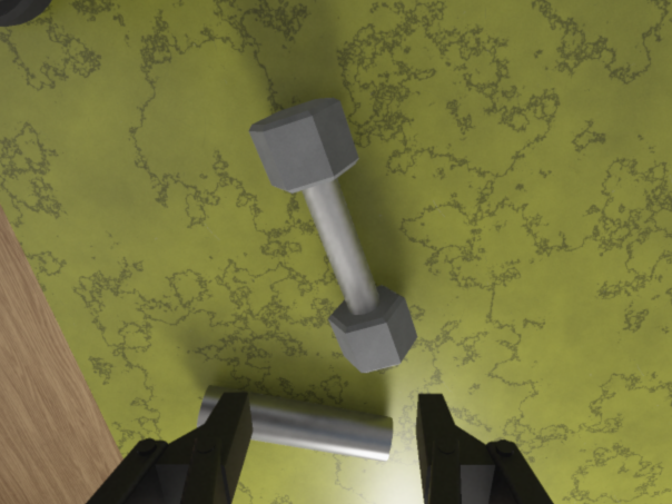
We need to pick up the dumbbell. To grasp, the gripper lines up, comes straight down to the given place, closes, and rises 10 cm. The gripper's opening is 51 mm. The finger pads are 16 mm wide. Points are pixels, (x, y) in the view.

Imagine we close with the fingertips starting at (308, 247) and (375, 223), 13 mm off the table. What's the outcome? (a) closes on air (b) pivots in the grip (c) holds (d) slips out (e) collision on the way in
c
